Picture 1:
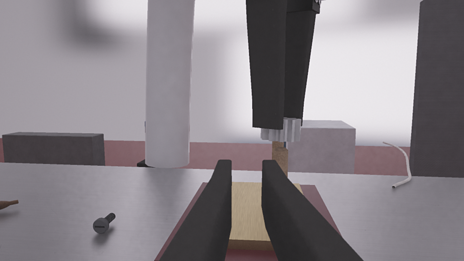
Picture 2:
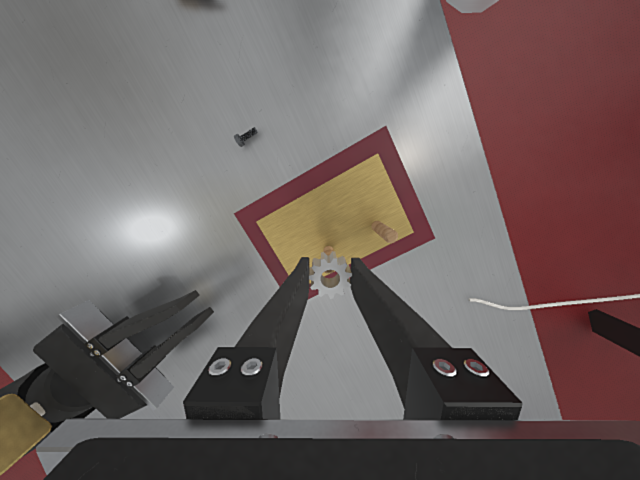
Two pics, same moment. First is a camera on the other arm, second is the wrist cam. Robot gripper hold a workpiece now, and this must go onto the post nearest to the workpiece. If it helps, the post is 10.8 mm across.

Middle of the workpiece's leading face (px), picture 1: (280, 139)
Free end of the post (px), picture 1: (281, 147)
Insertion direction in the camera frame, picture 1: [0.00, 0.99, 0.13]
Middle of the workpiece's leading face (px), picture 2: (329, 270)
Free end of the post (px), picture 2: (328, 268)
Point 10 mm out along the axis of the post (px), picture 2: (328, 273)
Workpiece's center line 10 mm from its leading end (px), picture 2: (329, 275)
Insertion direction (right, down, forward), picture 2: [0.04, -0.23, 0.97]
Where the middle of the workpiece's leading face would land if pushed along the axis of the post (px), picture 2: (329, 267)
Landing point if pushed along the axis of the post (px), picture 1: (280, 147)
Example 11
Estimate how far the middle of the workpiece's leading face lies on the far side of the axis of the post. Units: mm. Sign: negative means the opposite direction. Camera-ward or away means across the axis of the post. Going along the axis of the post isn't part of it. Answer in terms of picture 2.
-1.1
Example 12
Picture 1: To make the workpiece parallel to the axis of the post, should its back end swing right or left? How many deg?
2° left
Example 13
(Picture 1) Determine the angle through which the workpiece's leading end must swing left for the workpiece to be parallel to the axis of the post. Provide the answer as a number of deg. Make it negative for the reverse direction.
-2
